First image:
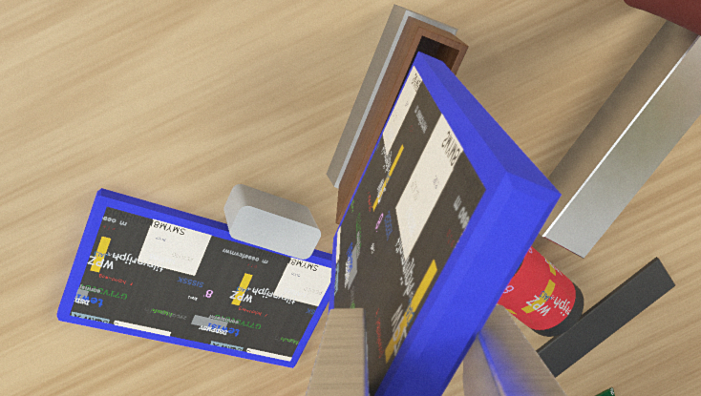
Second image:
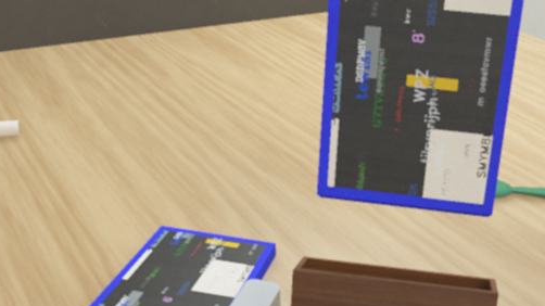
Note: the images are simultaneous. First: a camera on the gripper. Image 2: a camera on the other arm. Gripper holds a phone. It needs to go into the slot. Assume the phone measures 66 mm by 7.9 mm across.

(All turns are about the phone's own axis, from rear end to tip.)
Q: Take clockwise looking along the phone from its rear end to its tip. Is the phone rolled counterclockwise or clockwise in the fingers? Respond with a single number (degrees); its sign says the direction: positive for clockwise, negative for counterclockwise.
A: +25
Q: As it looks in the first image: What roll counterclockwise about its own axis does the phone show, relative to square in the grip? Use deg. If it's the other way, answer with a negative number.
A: -25
